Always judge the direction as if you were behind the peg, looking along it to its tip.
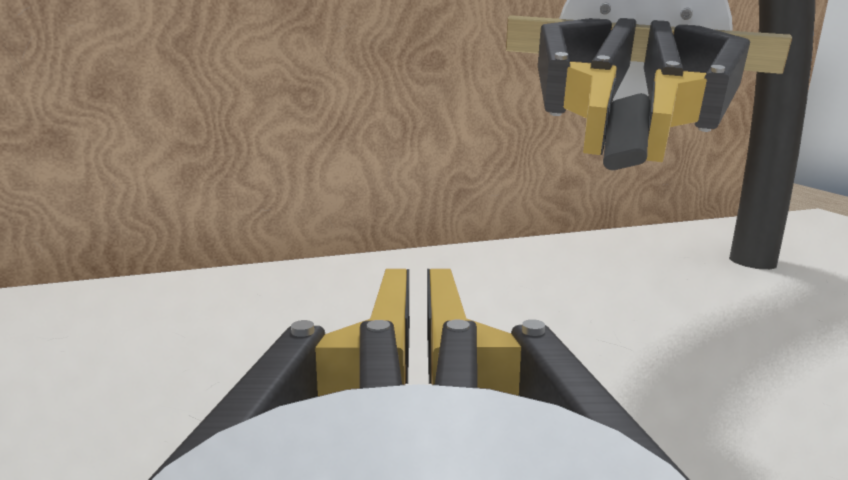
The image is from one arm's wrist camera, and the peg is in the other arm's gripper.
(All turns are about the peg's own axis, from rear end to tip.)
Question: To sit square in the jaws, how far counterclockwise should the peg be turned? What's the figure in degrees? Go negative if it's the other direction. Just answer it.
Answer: 23.3
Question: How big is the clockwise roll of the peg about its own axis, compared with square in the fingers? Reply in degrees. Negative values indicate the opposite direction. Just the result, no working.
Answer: 23.3
